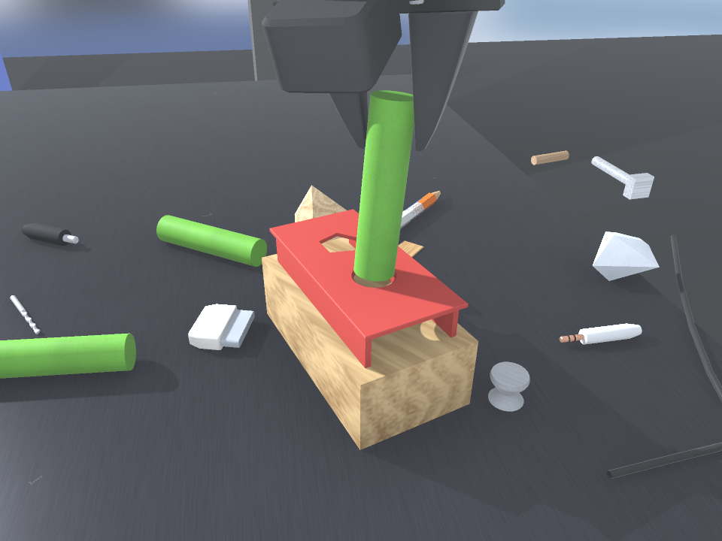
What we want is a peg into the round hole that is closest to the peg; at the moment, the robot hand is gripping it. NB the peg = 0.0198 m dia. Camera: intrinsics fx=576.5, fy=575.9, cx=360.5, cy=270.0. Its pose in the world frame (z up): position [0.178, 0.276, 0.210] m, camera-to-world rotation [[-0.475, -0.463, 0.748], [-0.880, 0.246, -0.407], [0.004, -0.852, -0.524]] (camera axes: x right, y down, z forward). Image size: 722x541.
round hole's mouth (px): x=374, y=275
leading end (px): x=374, y=271
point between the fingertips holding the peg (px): x=391, y=148
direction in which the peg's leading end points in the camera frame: [-0.09, 0.87, 0.48]
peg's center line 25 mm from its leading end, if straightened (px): x=374, y=225
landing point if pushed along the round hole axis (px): x=374, y=275
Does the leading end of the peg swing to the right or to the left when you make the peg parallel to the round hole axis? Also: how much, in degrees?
4.7° right
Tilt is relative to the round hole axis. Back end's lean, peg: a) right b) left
a
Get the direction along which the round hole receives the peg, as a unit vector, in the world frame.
[0.00, 0.00, -1.00]
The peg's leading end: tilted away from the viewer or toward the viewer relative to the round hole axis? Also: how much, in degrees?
3.2° toward
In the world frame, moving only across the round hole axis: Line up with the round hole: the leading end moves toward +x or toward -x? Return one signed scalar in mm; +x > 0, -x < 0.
0.1
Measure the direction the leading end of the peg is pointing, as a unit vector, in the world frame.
[-0.01, 0.10, -1.00]
